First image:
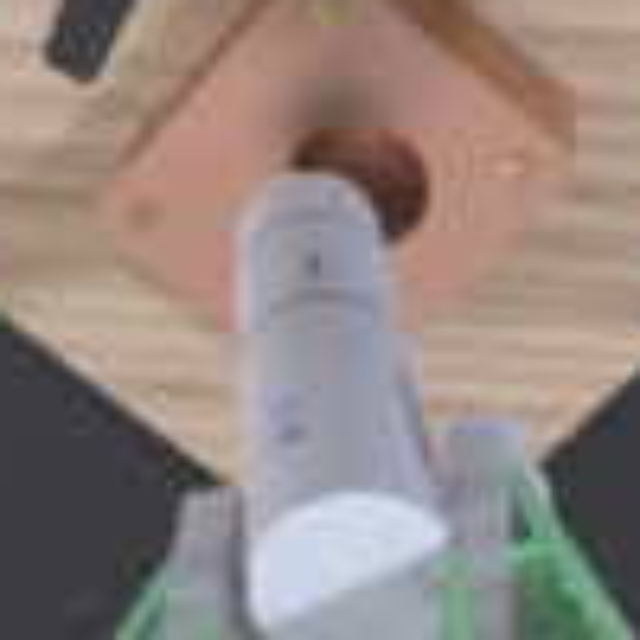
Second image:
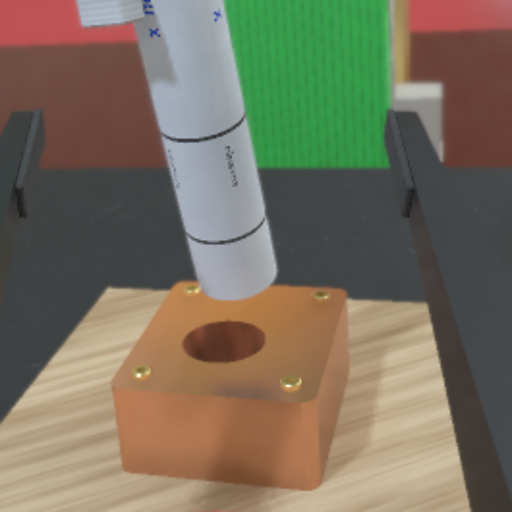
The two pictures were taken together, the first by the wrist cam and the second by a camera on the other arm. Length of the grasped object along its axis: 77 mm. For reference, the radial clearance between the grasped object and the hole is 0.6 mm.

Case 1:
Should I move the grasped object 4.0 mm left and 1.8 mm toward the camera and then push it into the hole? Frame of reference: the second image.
No. Tilt the grasped object's tail end 7° right and 10° away from the camera, pivoting on its tip. Then make that move, and slide it straight in.
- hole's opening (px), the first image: (358, 187)
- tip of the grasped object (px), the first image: (307, 239)
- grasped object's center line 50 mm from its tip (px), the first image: (333, 431)
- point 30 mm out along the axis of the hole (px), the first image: (329, 306)
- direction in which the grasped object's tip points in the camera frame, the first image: [-0.13, -0.17, 0.98]
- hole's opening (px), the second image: (224, 341)
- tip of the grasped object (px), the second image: (237, 275)
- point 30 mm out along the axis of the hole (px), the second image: (212, 210)
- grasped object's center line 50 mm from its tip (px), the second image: (188, 59)
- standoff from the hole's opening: 14.1 mm
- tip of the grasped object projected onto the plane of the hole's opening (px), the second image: (242, 335)
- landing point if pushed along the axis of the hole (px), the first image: (322, 186)
